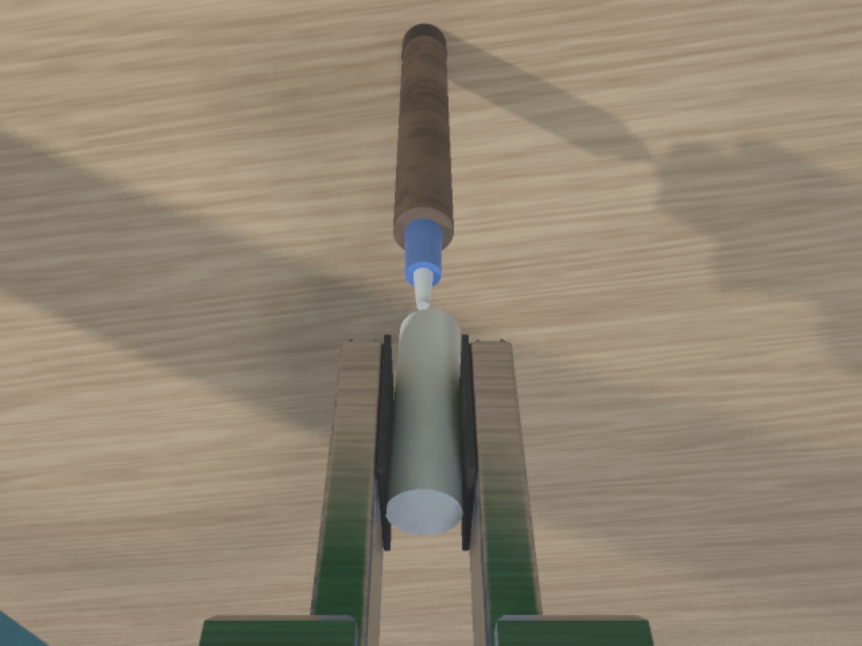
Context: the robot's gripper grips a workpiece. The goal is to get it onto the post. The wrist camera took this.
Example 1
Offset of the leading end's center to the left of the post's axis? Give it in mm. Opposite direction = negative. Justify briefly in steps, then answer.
Leading end at (429, 331), post at (423, 306)
Gap along the axis ≈ 7.4 mm
Pushed straight on, it lands at (429, 304)
Its miss has a component of 6.7 px to the right
Scale that way ≈ 5.0 px/mm
Offset = 6.7 / 5.0 = 1.3 mm
=> -1.3

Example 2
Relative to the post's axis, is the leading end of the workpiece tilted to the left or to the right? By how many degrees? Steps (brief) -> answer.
Leading end at (429, 331)
30 mm back along its center line: (425, 453)
If it were straight, that would be at (430, 464)
The difference has a component of 4.8 px to the left
At about 6.19 px/mm, that's 4.8 / 6.19 = 0.8 mm
Its rear end leans asin(0.8 / 30) = 2° that way, so its leading end points to the right
=> 2° right

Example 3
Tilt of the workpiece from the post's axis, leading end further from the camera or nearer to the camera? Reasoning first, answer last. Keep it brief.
If it were straight, the workpiece would be seen about 46° from end-on
It's seen about 41° from end-on
Its rear end leans 46 - 41 = 5° nearer to the camera, so its leading end points further from the camera
=> further

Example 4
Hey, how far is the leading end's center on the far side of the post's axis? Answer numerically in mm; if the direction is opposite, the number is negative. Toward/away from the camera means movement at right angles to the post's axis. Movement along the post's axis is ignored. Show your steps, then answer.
Leading end at (429, 331), post at (423, 306)
Gap along the axis ≈ 7.4 mm
Pushed straight on, it lands at (429, 304)
Its miss has a component of 2.1 px nearer to the camera
Scale that way ≈ 3.58 px/mm
Offset = 2.1 / 3.58 = 0.6 mm
=> -0.6
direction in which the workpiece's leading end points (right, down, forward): [0.03, -0.64, 0.76]
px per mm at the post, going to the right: 5.0
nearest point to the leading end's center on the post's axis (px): (422, 333)
